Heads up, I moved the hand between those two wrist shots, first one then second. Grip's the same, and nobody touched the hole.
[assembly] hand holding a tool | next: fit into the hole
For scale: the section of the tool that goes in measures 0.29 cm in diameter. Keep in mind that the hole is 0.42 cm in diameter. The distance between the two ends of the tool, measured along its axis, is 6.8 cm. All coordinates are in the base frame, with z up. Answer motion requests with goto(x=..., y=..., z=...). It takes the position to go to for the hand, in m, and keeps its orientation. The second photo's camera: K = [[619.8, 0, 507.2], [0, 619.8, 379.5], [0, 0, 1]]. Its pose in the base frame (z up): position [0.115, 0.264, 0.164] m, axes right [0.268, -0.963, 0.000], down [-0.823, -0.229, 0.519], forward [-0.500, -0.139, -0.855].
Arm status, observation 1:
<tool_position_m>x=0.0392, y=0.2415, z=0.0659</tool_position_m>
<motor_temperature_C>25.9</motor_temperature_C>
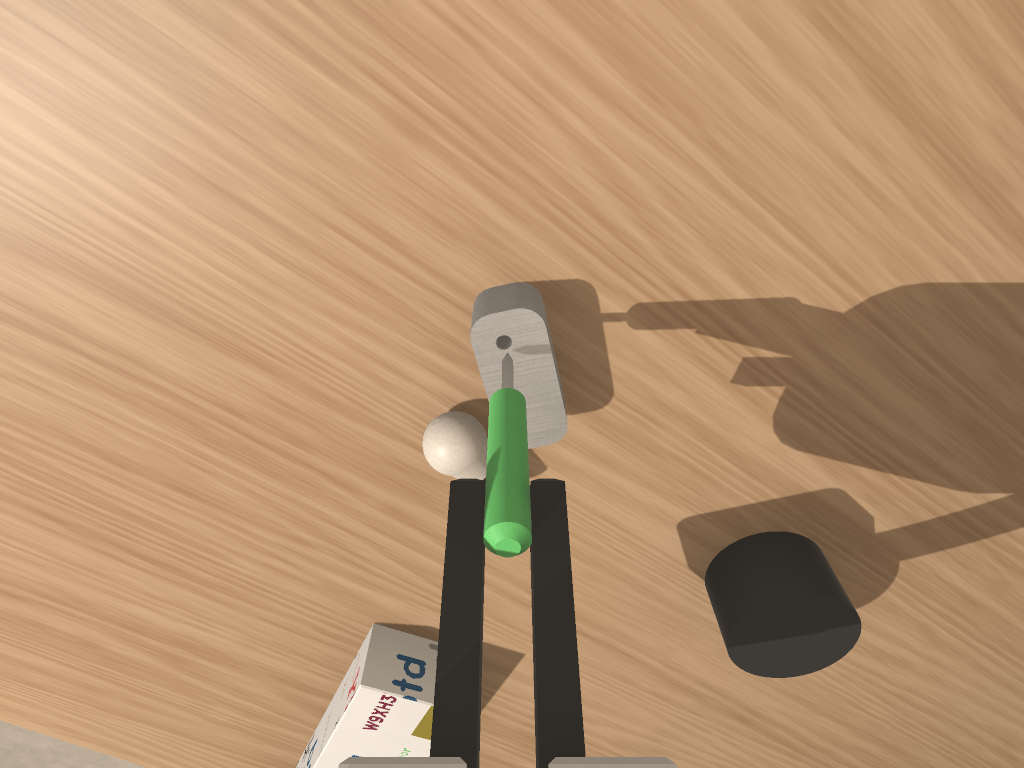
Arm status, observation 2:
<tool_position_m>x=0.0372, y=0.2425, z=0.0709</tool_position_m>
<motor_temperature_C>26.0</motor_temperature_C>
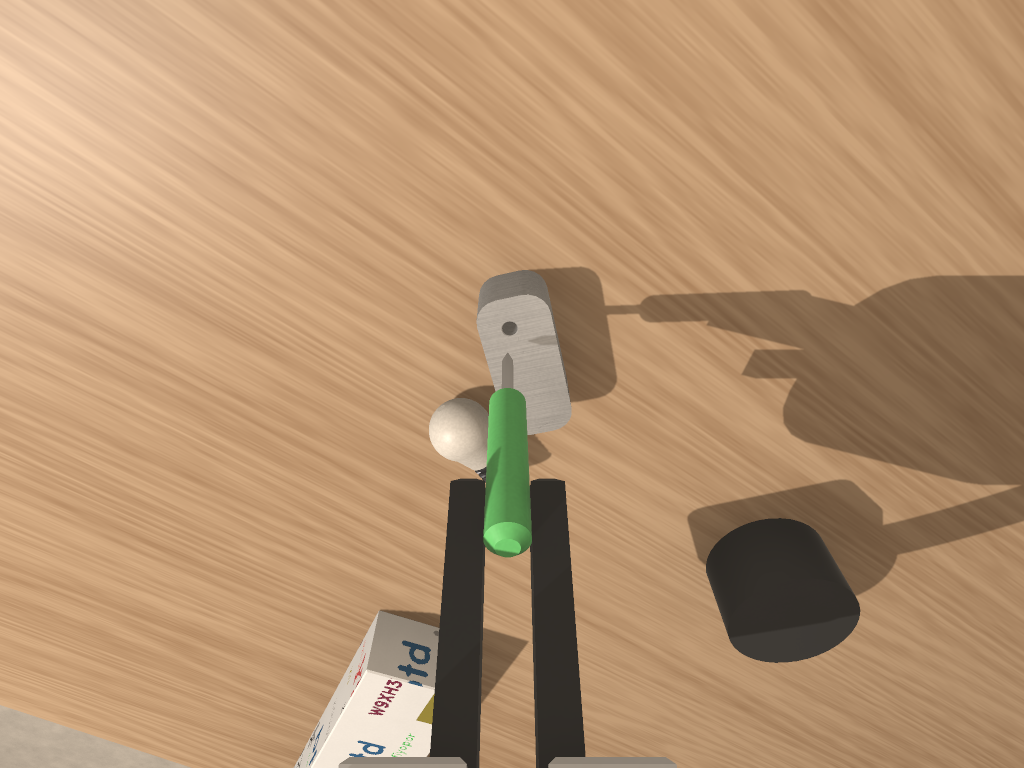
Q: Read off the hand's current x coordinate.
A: 0.0372 m
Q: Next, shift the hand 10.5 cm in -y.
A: goto(x=0.0372, y=0.1375, z=0.0709)
